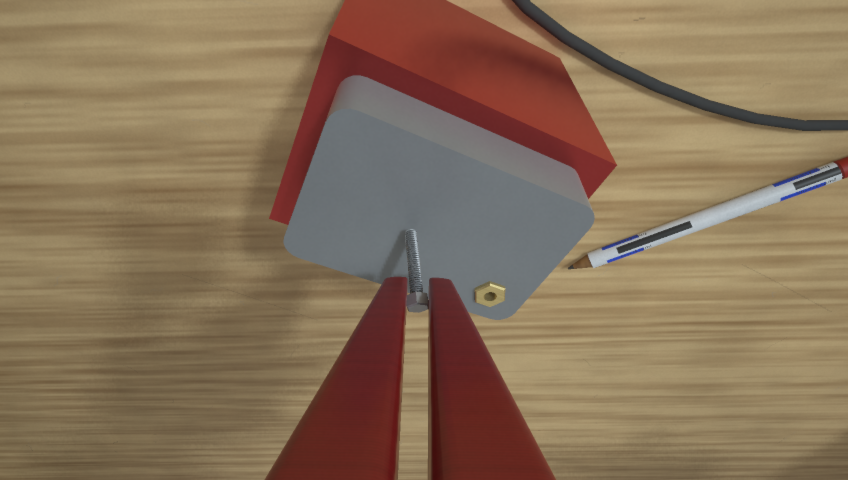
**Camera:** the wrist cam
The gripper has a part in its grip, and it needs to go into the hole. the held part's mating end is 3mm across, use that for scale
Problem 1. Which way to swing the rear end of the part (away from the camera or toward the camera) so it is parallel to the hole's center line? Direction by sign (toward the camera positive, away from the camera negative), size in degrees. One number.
19

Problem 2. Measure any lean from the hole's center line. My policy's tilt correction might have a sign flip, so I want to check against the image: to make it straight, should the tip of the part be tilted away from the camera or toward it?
The tip should be tilted away from the camera.

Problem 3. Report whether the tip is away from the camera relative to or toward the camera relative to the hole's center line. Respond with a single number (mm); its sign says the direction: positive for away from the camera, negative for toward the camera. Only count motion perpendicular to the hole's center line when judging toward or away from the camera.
-24.5

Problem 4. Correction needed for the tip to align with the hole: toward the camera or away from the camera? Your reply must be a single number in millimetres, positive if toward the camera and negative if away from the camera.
-24.5

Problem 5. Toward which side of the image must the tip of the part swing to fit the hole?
Right

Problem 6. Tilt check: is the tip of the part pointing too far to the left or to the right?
left

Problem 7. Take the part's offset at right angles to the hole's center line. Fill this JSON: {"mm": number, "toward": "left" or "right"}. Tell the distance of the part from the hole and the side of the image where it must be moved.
{"mm": 19.1, "toward": "right"}

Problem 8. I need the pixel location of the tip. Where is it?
(410, 232)

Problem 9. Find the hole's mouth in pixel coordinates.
(490, 296)

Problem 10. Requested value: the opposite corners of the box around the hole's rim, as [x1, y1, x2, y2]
[483, 292, 496, 301]

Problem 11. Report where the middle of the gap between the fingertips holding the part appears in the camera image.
(418, 286)

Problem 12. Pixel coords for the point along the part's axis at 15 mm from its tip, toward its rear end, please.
(416, 289)

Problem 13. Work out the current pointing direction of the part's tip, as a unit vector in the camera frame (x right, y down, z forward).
[-0.10, -0.85, 0.51]

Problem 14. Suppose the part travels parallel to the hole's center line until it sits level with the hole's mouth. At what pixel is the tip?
(410, 230)

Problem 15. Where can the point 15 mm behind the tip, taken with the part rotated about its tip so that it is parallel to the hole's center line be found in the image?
(408, 277)
